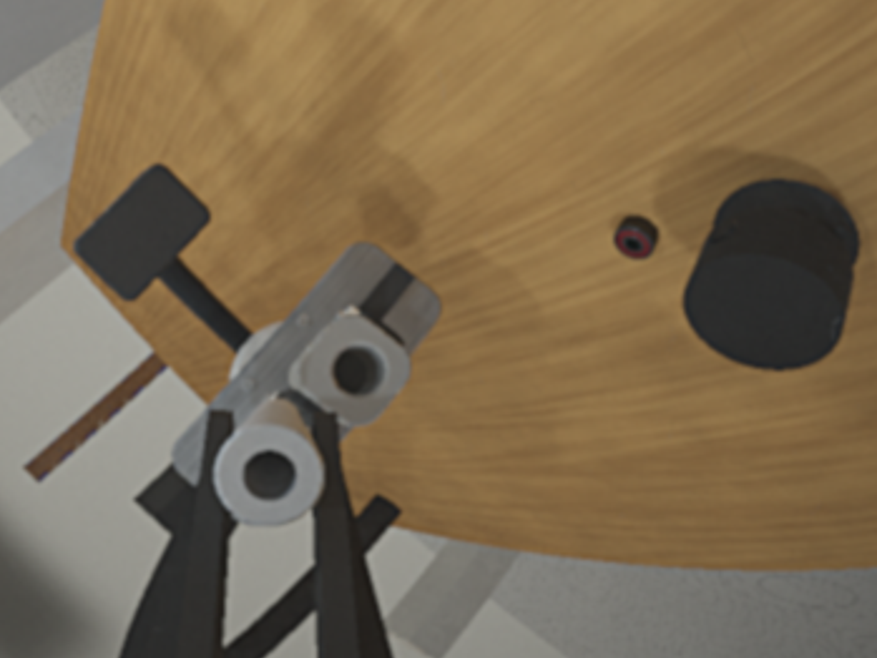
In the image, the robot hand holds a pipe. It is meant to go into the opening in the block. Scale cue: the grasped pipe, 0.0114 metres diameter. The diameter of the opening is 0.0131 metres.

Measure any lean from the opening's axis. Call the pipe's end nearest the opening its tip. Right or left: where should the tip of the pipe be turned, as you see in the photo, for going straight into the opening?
left
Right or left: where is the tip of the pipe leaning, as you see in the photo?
right
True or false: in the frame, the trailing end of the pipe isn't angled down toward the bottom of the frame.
False
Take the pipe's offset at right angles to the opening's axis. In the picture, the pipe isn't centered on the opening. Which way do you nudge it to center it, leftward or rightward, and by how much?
Rightward, 20.6 mm
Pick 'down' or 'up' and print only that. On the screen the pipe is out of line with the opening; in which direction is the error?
down
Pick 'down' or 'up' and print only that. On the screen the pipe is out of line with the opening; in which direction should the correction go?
up
